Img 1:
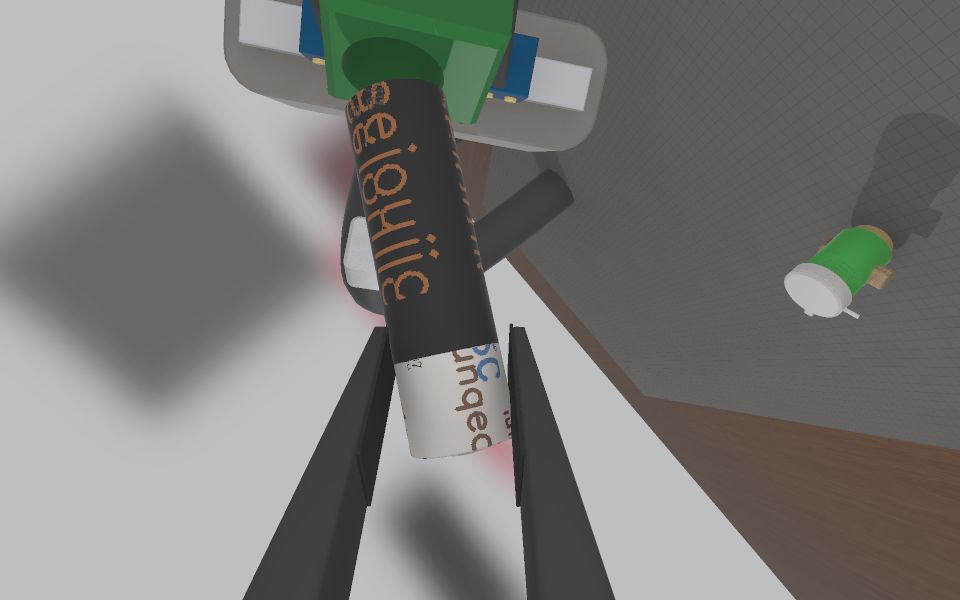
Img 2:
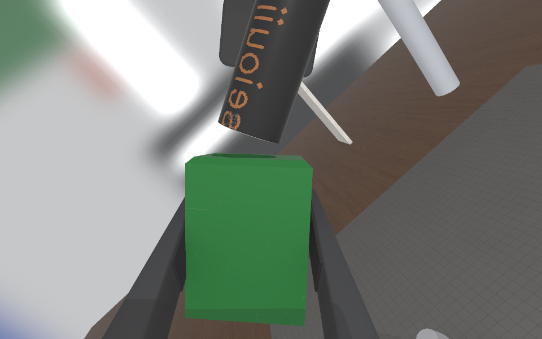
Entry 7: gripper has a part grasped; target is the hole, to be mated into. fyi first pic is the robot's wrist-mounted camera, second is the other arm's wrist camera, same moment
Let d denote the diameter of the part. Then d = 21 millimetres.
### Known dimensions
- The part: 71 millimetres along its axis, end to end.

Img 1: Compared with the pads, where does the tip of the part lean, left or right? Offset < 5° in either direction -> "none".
Left

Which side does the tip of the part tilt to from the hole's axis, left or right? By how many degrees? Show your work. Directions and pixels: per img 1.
Tip at (396, 106)
50 mm back along its center line: (444, 342)
If it were straight, that would be at (366, 344)
The difference has a component of 78.6 px right
At about 5.26 px/mm, that's 78.6 / 5.26 = 14.9 mm
Its tail end leans asin(14.9 / 50) = 17° that way, so its tip points left
So: Left, 17°

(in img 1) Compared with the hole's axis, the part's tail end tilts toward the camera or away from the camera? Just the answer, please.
Away

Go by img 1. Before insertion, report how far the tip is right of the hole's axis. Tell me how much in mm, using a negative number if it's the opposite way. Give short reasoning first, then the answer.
Tip at (396, 106), hole at (393, 74)
Gap along the axis ≈ 7.3 mm
Pushed straight in, it lands at (400, 75)
Its miss has a component of 6.7 px right
Scale that way ≈ 4.87 px/mm
Offset = 6.7 / 4.87 = 1.4 mm
So: 1.4
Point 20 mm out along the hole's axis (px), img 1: (382, 161)
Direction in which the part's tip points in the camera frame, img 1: [-0.21, -0.97, 0.11]
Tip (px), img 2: (248, 133)
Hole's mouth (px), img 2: (244, 155)
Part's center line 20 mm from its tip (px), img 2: (269, 72)
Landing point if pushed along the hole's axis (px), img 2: (248, 155)
